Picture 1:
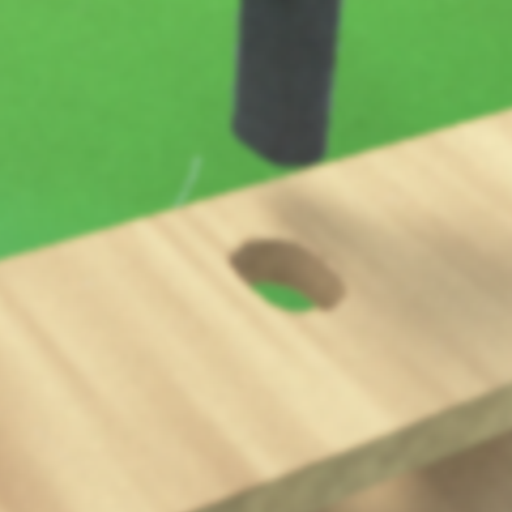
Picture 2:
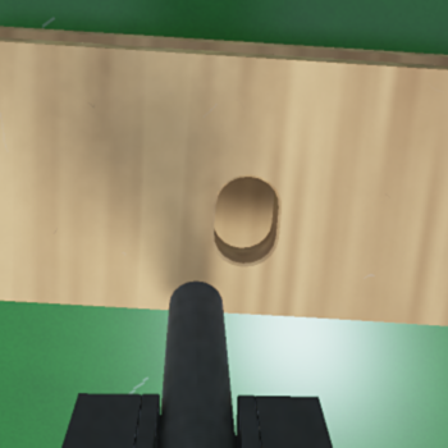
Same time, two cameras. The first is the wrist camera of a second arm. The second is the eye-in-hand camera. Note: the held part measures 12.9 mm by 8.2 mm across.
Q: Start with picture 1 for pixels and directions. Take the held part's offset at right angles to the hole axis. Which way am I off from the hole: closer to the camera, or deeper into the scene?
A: Deeper into the scene.
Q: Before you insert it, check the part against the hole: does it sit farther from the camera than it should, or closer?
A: Farther
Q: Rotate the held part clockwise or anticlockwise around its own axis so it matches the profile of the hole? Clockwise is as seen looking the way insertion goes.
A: Clockwise
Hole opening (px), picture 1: (287, 272)
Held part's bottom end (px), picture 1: (278, 140)
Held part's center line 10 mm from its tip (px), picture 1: (284, 63)
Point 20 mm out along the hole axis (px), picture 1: (305, 113)
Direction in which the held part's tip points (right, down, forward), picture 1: [-0.03, 0.83, 0.56]
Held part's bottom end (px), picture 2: (195, 320)
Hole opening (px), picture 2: (246, 221)
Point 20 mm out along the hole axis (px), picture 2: (256, 278)
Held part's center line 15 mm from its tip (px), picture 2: (196, 380)
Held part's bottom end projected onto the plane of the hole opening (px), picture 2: (196, 295)
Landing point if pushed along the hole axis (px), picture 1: (273, 196)
